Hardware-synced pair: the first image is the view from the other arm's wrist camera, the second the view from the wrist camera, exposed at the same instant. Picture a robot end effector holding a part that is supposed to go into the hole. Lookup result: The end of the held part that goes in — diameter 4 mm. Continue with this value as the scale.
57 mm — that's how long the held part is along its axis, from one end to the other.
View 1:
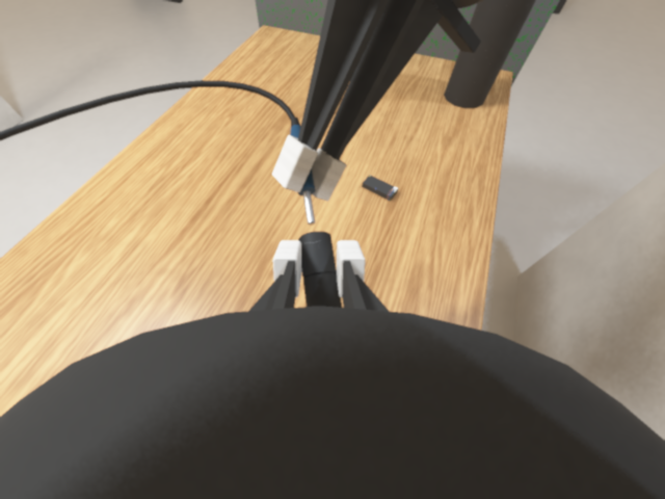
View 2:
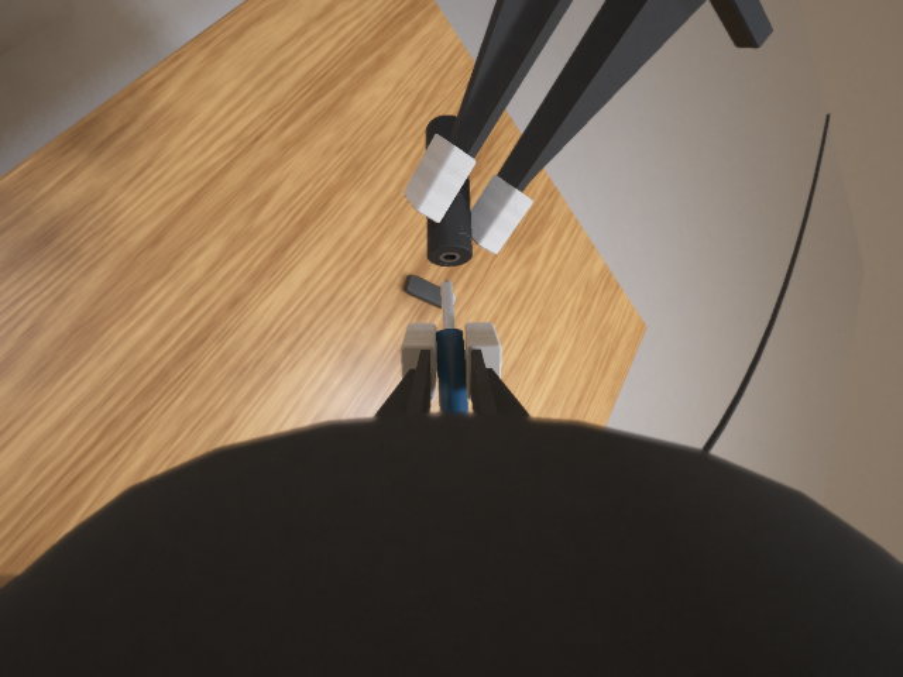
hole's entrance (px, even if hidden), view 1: (314, 237)
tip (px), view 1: (311, 224)
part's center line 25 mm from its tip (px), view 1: (304, 179)
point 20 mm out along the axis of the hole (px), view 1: (309, 199)
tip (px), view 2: (446, 281)
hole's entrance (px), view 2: (449, 257)
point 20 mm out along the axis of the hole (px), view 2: (451, 312)
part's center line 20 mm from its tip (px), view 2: (449, 338)
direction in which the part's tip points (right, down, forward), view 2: [-0.05, -0.96, 0.26]
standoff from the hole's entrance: 8.0 mm
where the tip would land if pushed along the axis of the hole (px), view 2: (445, 260)
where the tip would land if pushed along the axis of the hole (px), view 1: (313, 239)
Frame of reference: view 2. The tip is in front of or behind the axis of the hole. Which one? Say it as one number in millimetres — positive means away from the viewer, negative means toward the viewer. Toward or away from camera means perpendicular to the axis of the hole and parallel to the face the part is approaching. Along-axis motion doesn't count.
2.3
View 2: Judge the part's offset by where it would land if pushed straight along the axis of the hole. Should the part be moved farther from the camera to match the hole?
No
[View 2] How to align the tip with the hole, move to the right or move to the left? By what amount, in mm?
1.4 mm right
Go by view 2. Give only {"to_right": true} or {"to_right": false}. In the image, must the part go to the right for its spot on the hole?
{"to_right": true}
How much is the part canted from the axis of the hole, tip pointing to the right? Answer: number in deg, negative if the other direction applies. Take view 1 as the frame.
1
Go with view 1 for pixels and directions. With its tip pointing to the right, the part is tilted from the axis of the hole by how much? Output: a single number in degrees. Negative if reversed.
1
